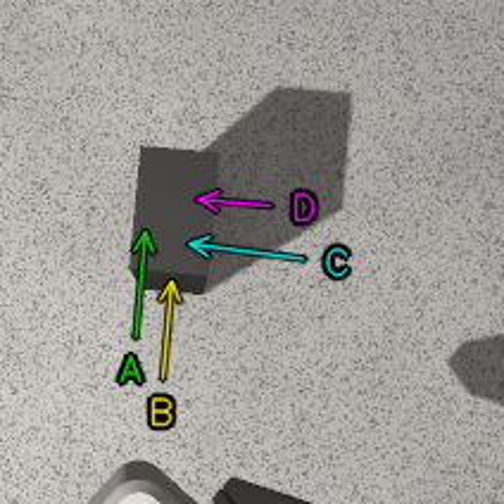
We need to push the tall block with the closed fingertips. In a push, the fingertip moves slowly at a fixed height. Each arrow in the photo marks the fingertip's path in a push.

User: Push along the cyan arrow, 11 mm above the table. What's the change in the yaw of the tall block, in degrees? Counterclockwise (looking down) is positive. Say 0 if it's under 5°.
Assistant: 0
